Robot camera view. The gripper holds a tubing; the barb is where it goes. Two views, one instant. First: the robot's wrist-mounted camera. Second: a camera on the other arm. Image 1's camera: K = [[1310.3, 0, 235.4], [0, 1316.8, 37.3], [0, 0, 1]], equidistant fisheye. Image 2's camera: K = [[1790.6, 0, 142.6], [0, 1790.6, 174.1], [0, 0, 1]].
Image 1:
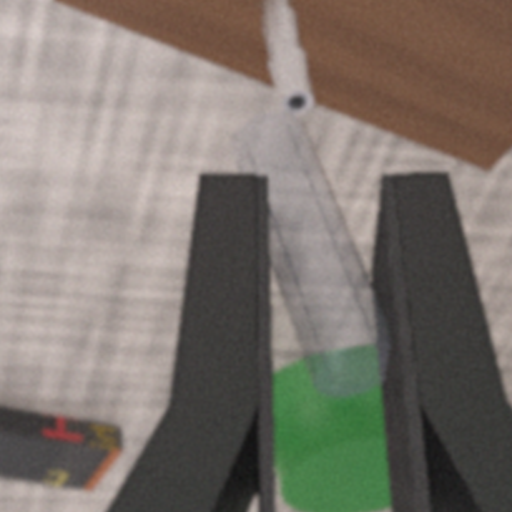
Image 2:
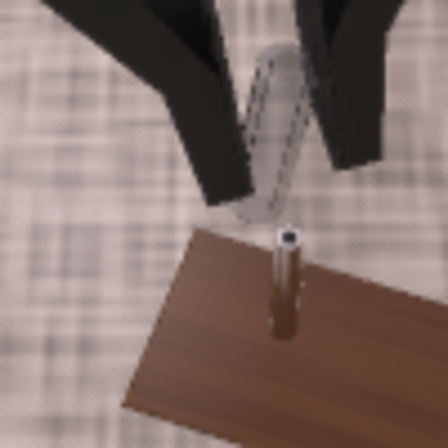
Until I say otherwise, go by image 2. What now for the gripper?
Tilt the tubing's tail end 6.9° left and 3.0° toward the camera, pivoting on its leading end. Shift the tubing 5.0 mm right and 1.3 mm toward the camera. Then guide it straight on.
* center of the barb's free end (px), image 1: (297, 102)
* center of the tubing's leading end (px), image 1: (268, 138)
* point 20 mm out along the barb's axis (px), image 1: (327, 241)
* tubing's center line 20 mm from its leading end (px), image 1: (323, 283)
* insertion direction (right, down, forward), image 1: [-0.12, -0.67, 0.74]
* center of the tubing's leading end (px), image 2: (255, 201)
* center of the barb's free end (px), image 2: (289, 237)
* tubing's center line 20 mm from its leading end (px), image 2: (277, 116)
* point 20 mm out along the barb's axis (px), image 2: (294, 162)
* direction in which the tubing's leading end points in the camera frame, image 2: [-0.09, 0.57, 0.82]
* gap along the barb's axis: 7.5 mm
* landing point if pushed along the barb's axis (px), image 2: (254, 228)
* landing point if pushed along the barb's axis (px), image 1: (258, 88)
